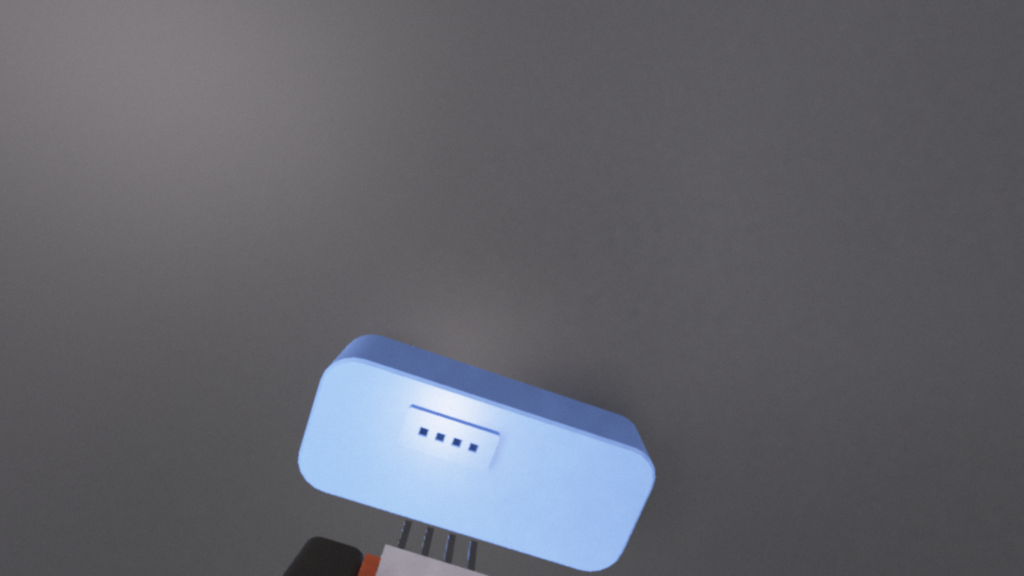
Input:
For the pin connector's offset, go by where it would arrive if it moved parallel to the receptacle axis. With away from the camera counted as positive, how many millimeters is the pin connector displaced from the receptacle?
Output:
1 mm

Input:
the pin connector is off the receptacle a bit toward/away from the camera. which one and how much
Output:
away, 1 mm

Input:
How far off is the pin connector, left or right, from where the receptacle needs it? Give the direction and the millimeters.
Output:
2 mm right
